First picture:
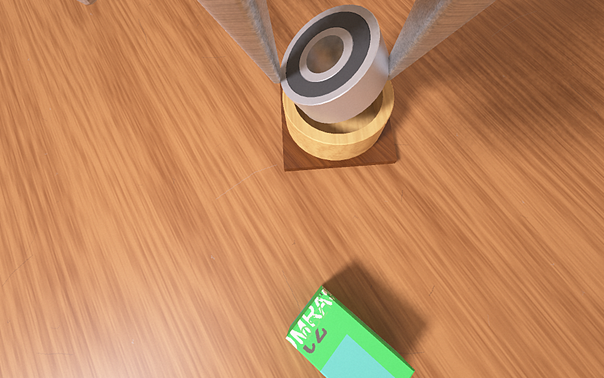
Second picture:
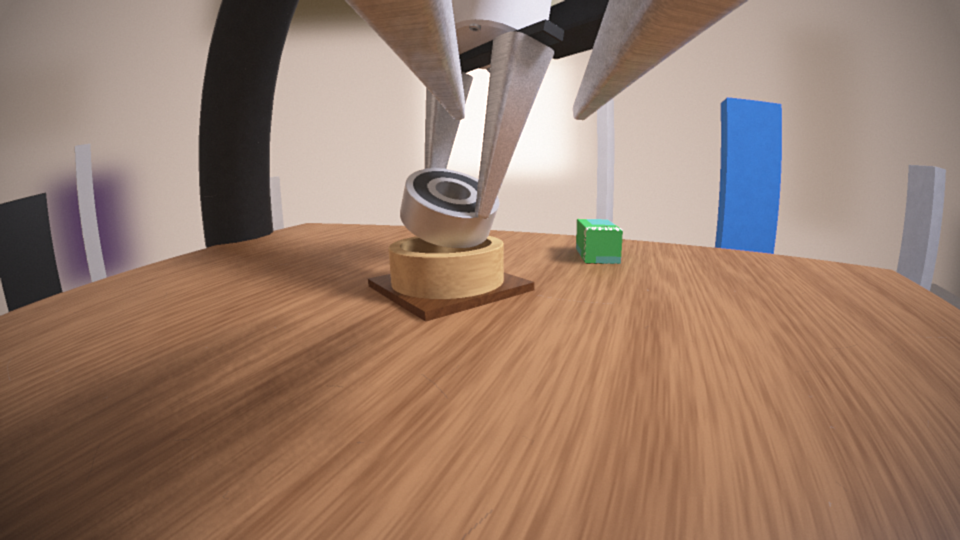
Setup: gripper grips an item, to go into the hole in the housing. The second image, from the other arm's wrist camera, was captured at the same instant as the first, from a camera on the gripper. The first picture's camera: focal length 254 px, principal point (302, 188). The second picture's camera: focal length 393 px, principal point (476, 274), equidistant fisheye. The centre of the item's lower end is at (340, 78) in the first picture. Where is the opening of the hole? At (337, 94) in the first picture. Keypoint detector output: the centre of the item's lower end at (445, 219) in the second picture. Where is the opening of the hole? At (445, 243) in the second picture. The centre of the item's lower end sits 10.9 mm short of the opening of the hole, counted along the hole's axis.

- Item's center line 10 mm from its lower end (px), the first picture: (330, 63)
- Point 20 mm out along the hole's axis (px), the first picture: (342, 61)
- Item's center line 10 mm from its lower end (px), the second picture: (450, 201)
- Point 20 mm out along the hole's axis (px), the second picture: (444, 199)
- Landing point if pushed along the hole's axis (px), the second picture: (446, 243)
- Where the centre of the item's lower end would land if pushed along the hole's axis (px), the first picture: (337, 94)

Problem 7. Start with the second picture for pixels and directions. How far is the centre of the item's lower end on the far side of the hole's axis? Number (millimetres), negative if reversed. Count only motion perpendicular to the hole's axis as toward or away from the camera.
0.1

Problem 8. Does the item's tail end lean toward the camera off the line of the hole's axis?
Yes

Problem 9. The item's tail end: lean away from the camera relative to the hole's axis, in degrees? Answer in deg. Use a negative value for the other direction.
-25

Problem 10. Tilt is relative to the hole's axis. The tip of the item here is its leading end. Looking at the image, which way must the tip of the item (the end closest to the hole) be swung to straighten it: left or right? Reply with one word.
right

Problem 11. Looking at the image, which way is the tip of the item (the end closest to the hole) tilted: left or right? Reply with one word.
left
